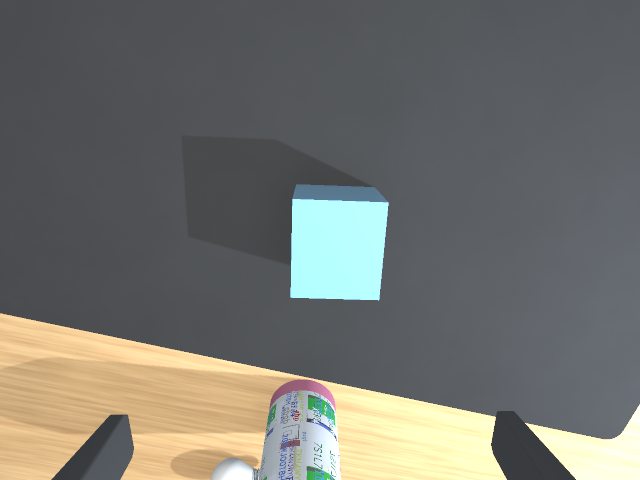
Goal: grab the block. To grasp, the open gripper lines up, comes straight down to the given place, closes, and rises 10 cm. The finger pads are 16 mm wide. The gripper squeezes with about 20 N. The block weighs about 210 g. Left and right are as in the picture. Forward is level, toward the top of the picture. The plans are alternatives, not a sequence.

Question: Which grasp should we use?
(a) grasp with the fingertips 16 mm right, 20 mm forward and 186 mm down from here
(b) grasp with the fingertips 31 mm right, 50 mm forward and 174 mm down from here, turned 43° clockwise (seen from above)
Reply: (a)
